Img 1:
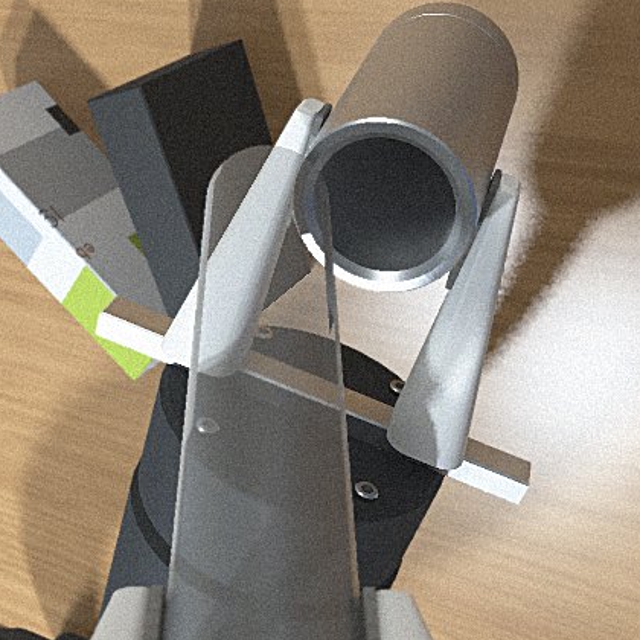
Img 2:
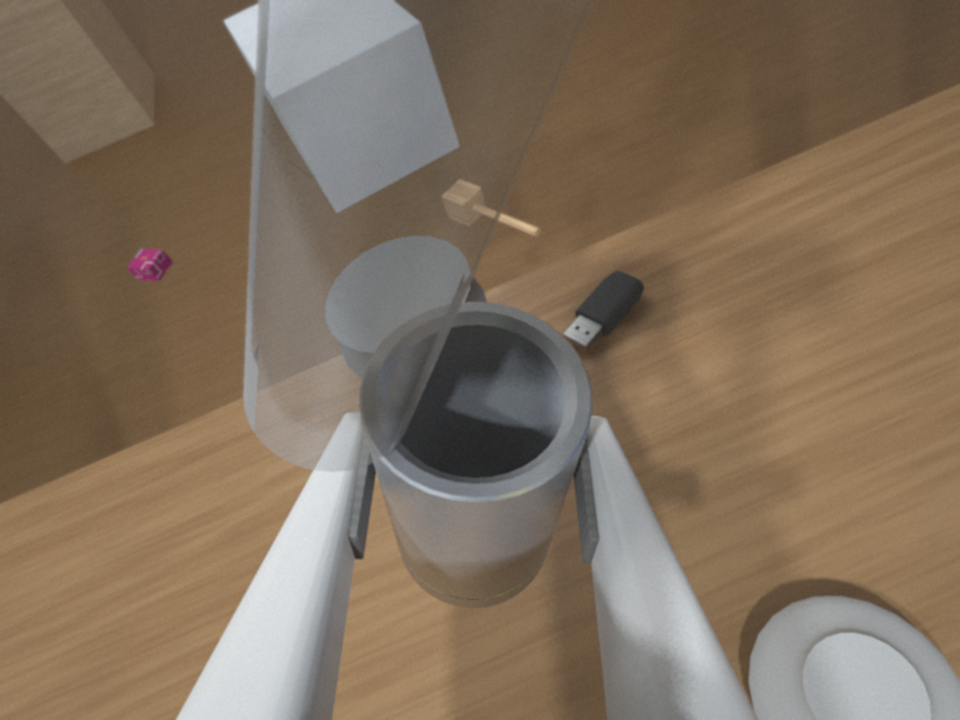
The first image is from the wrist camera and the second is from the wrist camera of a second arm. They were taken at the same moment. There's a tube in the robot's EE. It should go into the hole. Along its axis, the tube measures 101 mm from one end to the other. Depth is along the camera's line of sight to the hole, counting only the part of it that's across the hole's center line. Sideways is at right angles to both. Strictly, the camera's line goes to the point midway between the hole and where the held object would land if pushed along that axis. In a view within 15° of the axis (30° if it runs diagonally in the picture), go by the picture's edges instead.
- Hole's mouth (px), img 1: (381, 211)
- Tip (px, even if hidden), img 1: (267, 200)
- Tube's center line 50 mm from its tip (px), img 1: (265, 397)
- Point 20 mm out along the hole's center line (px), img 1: (351, 276)
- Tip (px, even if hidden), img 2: (330, 401)
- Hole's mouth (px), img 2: (476, 389)
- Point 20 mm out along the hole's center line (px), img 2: (478, 289)
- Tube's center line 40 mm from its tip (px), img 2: (395, 122)
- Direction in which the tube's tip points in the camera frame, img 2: [-0.31, 0.58, 0.75]
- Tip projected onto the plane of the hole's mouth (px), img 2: (334, 413)
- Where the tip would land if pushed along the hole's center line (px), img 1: (272, 192)
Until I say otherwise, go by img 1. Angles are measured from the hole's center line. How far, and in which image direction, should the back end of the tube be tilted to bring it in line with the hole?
16° to the left
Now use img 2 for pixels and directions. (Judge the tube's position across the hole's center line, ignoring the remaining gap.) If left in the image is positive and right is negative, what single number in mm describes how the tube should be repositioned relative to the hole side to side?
-19 mm
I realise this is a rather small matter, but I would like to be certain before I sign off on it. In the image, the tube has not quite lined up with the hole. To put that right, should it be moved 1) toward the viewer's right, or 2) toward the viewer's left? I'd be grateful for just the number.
1
